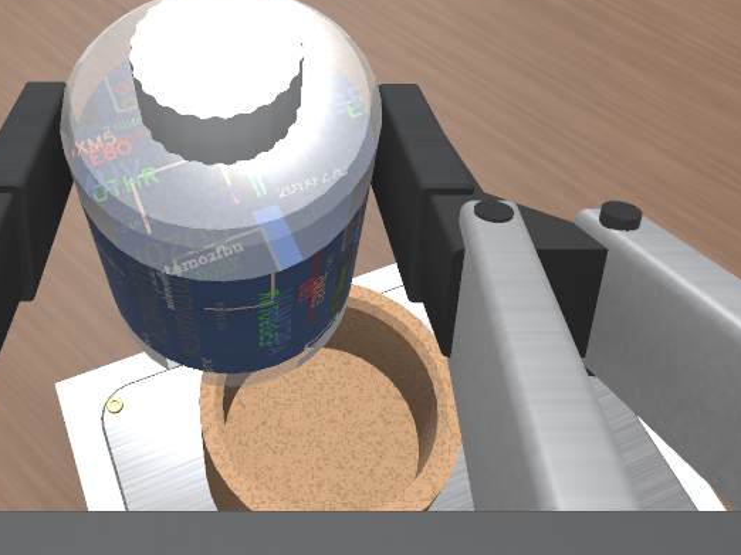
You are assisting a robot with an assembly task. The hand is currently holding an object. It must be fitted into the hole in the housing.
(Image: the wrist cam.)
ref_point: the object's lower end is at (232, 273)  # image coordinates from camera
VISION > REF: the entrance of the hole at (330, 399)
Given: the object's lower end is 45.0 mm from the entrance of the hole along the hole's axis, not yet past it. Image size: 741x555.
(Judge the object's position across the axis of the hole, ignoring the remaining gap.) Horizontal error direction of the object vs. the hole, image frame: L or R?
L

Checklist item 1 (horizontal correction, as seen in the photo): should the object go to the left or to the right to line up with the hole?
Right
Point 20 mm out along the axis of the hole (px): (337, 368)
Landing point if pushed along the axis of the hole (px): (233, 355)
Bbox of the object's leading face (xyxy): [124, 180, 340, 379]

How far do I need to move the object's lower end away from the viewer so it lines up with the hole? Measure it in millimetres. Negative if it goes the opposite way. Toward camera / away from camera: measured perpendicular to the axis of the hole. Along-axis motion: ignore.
-8.3

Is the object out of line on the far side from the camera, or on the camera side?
On the far side from the camera, 8.3 mm.

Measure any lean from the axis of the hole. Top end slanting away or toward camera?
toward

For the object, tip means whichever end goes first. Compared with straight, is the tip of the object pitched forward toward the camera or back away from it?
The tip is pitched back away from the camera.
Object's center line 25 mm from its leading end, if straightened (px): (231, 212)
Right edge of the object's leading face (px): (340, 284)
